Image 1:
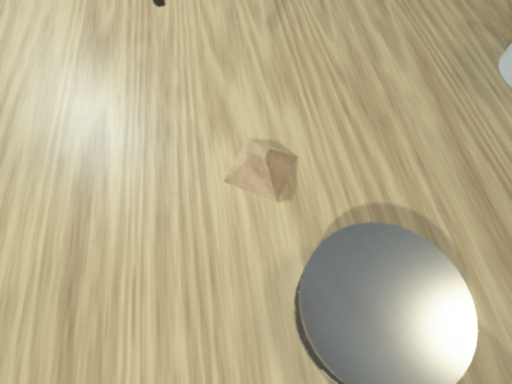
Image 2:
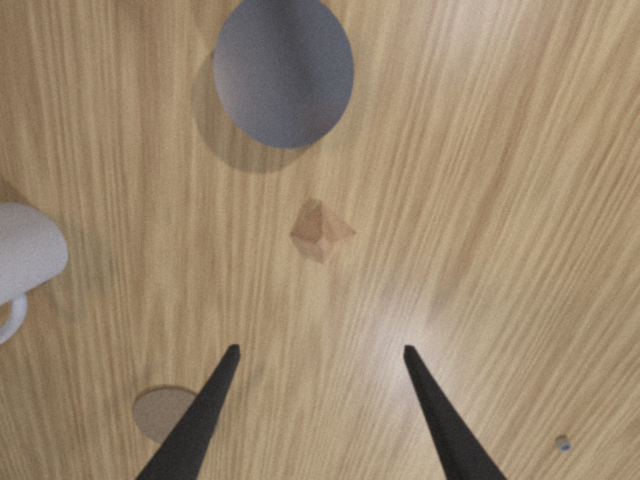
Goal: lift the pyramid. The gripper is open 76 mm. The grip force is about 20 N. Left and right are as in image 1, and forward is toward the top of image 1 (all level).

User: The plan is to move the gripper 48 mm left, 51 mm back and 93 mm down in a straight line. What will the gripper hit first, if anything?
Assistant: Nothing
